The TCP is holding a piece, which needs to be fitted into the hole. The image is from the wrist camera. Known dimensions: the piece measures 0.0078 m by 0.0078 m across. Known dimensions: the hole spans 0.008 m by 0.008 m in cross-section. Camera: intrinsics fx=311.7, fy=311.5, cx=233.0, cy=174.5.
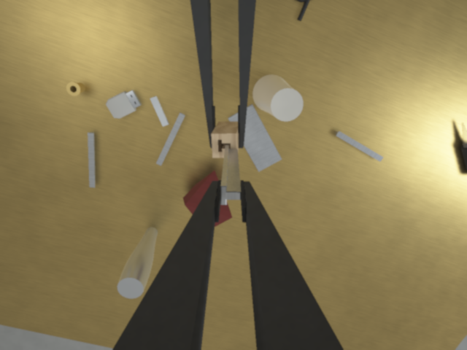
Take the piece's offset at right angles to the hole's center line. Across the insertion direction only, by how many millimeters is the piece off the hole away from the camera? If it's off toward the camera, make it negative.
+1.8 mm
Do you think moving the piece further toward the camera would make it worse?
No
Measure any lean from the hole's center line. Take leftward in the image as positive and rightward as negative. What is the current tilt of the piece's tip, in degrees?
2.7°
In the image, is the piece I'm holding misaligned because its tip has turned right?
No
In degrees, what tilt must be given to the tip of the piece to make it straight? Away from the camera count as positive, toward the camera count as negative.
-4.3°
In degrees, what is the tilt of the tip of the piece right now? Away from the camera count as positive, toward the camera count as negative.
+4.3°
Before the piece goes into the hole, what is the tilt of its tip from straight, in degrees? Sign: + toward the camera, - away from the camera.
-4.3°
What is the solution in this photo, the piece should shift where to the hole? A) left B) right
A
